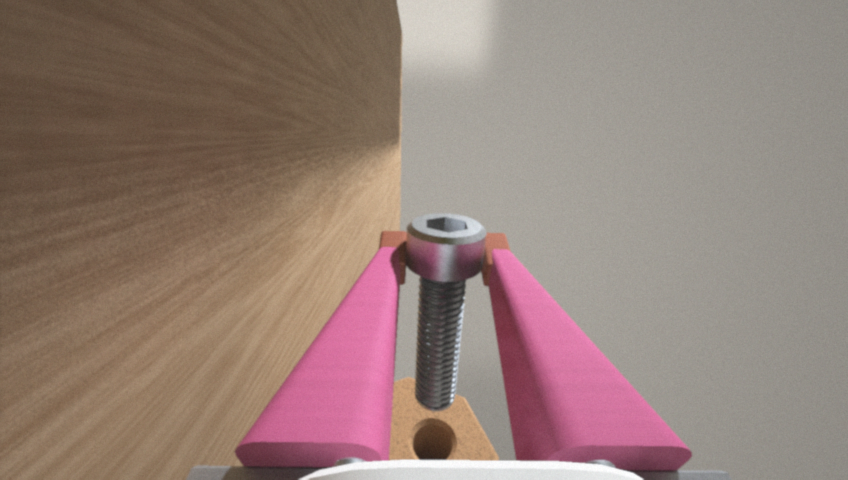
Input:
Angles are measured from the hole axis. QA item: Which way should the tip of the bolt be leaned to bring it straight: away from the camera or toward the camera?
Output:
The tip should be leaned 8° away from the camera.

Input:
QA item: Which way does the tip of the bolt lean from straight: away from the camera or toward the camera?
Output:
The tip leans 8° toward the camera.

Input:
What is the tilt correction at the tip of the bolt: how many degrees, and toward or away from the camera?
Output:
8° away from the camera
